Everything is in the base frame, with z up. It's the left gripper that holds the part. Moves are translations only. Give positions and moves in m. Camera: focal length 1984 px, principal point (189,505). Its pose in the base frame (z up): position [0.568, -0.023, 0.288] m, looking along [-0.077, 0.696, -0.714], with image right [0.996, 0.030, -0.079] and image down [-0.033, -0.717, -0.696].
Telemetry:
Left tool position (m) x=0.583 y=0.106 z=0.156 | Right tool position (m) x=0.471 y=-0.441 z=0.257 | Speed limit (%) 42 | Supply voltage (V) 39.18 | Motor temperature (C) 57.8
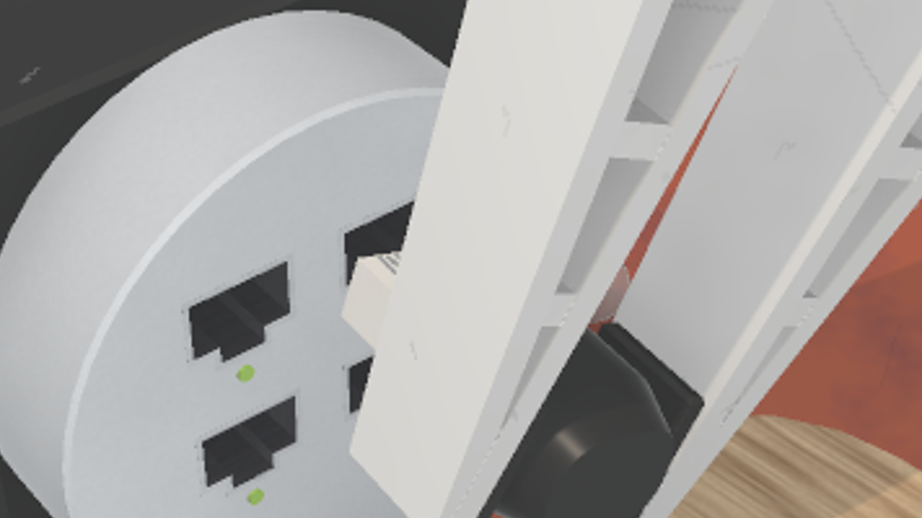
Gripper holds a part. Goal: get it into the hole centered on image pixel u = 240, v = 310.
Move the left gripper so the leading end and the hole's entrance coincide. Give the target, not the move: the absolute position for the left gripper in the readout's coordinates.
x=0.567 y=0.112 z=0.147
